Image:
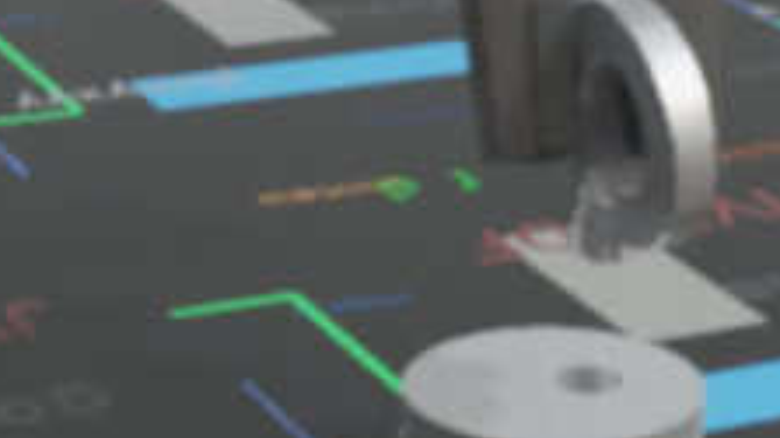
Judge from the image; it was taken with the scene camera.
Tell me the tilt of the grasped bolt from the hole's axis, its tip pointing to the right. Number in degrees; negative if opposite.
-7.1
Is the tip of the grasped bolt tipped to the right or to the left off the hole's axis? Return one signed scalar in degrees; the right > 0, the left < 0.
-7.1
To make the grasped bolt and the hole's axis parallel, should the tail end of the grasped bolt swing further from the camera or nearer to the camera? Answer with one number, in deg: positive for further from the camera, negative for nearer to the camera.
26.9
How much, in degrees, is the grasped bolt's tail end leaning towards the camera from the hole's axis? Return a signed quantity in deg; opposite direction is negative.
26.9
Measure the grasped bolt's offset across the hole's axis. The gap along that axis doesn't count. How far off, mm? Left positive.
-2 mm
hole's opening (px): (587, 379)
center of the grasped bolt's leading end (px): (604, 243)
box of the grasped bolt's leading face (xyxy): [571, 218, 637, 268]
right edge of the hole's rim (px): (622, 380)
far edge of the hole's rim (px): (587, 366)
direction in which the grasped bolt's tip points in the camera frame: [-0.13, 0.68, 0.72]
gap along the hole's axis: 21 mm
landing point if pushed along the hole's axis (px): (600, 378)
